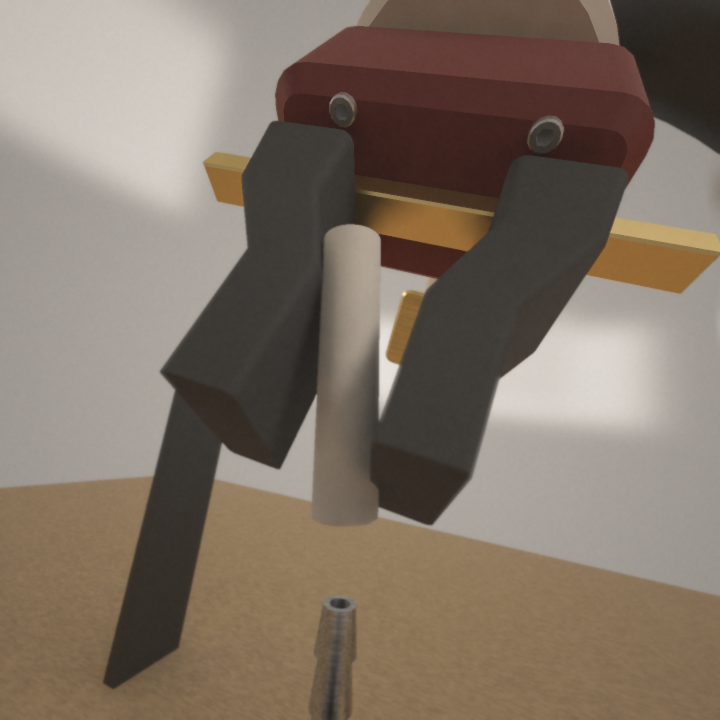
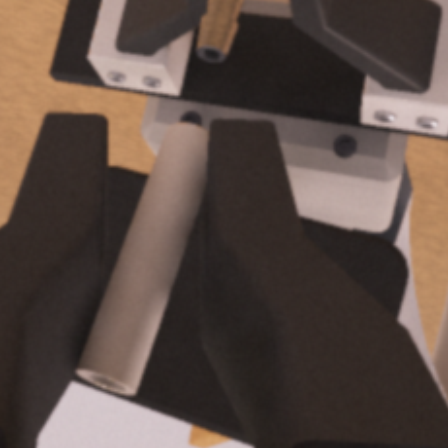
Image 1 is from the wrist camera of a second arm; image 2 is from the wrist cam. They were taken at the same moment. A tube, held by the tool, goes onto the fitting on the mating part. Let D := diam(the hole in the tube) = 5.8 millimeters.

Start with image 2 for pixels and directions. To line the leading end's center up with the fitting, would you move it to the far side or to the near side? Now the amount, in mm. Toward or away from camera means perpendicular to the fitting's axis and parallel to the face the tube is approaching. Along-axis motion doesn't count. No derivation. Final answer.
near side, 4.6 mm
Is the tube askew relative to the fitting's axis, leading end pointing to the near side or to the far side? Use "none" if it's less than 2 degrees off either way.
none
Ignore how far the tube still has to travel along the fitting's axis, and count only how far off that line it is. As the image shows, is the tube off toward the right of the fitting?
Yes
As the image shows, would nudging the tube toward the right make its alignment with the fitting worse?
Yes
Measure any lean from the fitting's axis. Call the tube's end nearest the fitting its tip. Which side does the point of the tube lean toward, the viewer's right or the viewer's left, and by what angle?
The viewer's right, 4°
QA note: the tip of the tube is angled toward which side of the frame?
Right
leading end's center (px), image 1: (344, 518)
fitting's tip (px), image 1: (339, 603)
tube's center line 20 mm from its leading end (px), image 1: (349, 355)
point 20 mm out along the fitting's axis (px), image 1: (354, 440)
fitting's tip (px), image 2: (211, 54)
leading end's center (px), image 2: (193, 136)
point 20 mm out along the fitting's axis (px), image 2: (176, 178)
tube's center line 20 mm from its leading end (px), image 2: (148, 264)
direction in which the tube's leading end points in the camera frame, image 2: [0.34, -0.86, 0.39]
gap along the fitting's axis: 11.0 mm
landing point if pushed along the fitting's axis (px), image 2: (211, 71)
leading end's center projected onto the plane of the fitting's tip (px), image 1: (335, 623)
